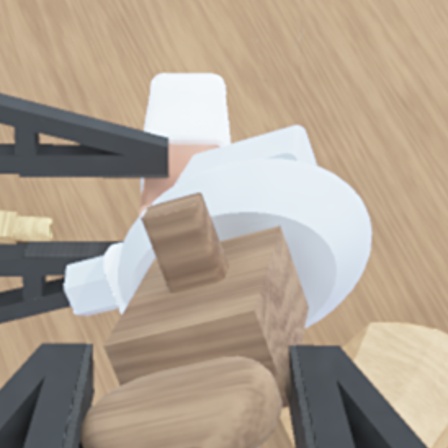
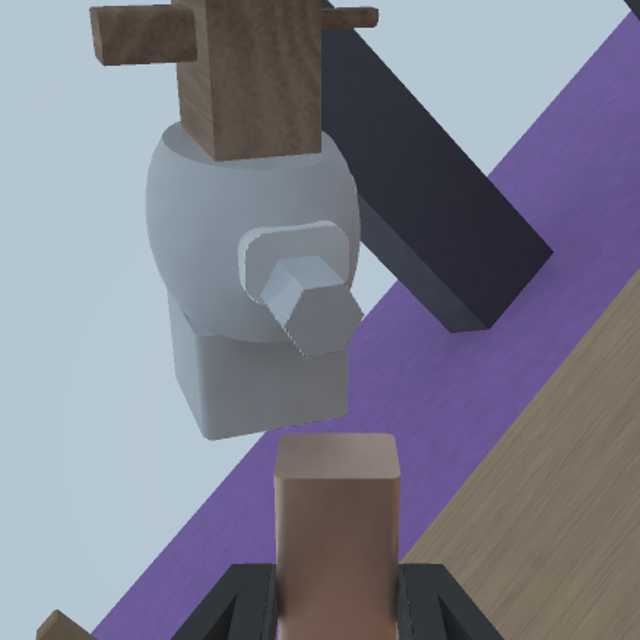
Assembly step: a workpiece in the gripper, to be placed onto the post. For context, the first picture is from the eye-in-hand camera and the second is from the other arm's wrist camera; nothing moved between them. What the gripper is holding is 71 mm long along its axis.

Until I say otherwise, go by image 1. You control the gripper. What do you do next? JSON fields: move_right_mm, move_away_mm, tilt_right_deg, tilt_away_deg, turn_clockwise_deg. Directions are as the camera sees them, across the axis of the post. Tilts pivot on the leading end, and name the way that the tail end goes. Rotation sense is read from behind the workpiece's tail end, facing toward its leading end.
{"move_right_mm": -13.2, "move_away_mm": 9.0, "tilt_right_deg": 11, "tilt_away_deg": 0, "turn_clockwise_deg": 20}

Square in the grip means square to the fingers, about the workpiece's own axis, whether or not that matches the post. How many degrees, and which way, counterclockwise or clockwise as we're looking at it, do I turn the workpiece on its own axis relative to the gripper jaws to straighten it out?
21 degrees clockwise

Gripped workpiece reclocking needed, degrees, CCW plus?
-21°
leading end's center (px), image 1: [264, 194]
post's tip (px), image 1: [183, 246]
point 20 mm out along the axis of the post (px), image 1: [181, 301]
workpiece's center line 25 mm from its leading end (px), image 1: [239, 259]
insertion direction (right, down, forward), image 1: [-0.01, -0.36, 0.93]
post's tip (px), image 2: [337, 454]
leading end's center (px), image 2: [258, 394]
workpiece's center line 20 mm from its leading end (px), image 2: [252, 245]
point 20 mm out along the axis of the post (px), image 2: [337, 284]
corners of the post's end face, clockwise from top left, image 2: [280, 433], [393, 433], [401, 478], [273, 478]
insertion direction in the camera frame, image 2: [0.00, 0.93, 0.36]
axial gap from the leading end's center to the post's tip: 3 mm
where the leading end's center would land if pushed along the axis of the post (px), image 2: [259, 418]
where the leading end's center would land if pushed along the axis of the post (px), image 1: [262, 187]
